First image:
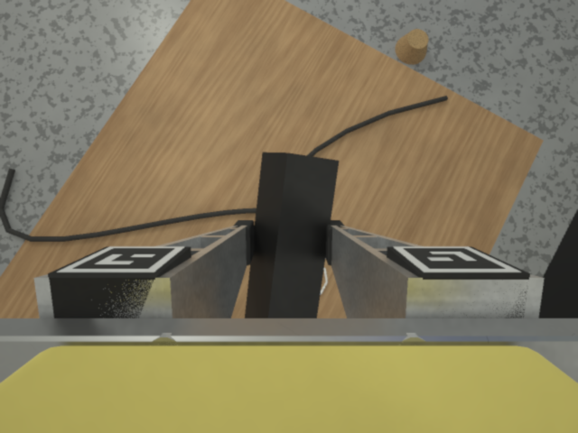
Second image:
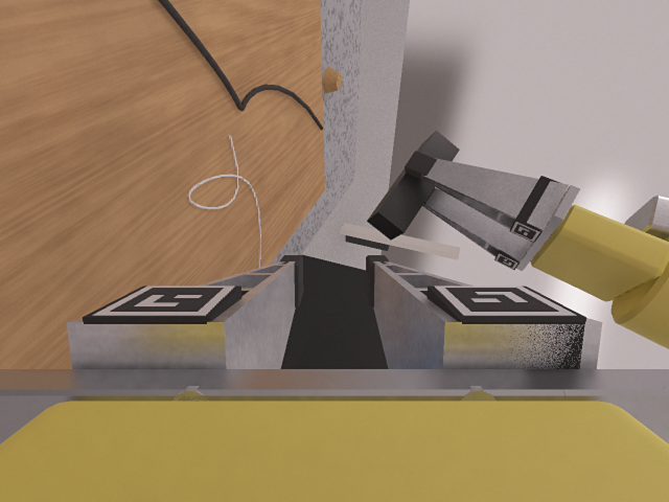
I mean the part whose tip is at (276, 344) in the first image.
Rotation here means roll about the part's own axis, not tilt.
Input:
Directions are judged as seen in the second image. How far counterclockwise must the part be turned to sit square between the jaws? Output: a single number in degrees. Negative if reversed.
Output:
28.0
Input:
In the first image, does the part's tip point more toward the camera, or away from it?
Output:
away
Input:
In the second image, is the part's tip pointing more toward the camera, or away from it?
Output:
toward
